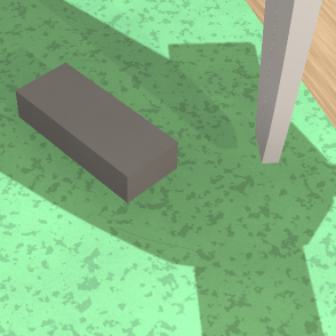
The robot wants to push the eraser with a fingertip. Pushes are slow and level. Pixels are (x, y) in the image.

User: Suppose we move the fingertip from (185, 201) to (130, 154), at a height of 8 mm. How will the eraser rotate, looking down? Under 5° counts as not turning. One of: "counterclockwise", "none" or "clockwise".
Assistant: none
